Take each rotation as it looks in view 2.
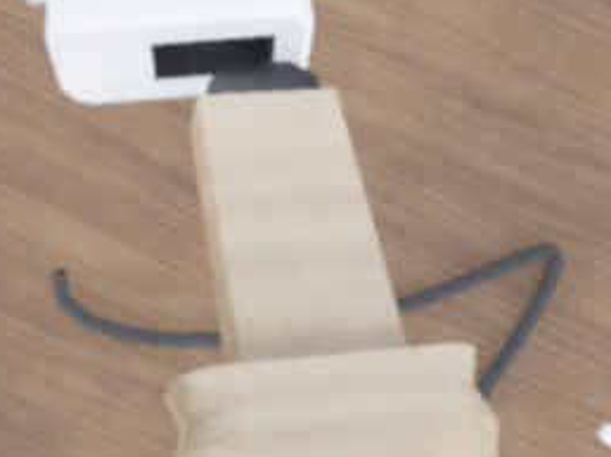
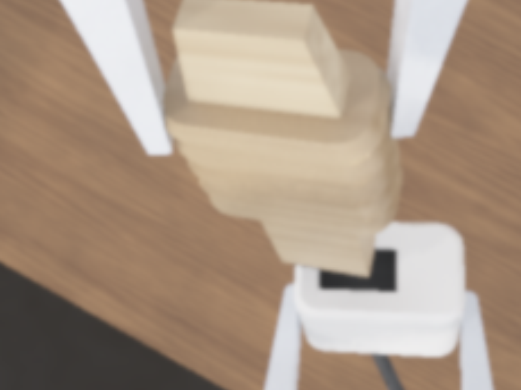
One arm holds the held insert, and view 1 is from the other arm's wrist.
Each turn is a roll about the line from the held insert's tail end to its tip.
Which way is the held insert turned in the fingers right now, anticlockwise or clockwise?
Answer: Clockwise
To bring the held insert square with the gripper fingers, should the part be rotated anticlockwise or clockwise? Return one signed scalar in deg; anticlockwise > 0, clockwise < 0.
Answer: 17.2
